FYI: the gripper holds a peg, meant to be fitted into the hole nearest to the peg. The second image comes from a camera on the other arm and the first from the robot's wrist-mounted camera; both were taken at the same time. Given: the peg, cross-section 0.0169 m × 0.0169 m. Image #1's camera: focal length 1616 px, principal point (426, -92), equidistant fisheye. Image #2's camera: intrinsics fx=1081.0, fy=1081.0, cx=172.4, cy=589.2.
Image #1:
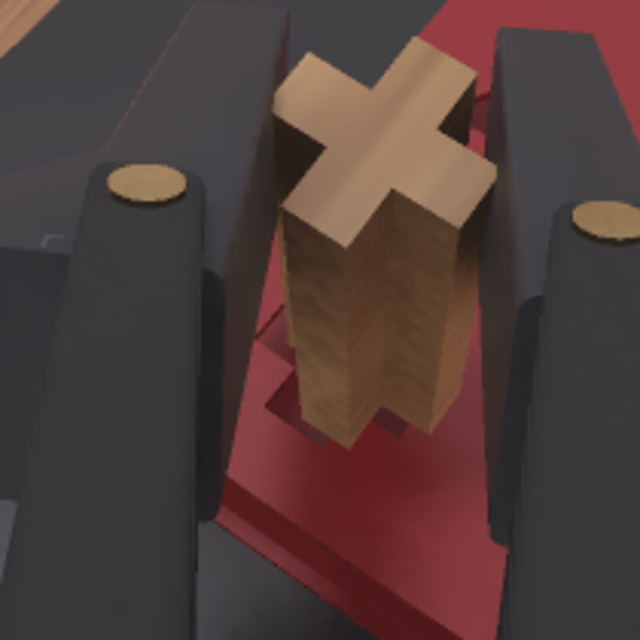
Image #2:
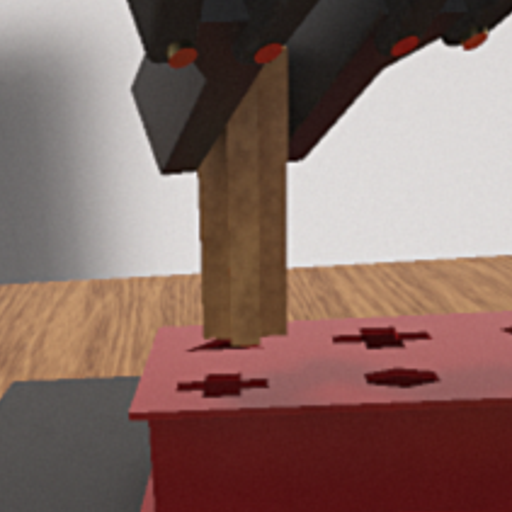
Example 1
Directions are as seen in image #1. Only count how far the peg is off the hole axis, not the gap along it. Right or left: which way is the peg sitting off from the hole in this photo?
right
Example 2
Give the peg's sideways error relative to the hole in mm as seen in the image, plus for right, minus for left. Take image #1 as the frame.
+2.8 mm
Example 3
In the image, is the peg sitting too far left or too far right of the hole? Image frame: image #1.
Right
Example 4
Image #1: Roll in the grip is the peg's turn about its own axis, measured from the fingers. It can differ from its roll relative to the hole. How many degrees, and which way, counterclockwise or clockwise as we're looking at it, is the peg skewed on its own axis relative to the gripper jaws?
30.1 degrees clockwise
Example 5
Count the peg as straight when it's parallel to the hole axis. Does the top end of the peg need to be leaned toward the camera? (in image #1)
No
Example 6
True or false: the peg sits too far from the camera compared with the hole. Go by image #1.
False
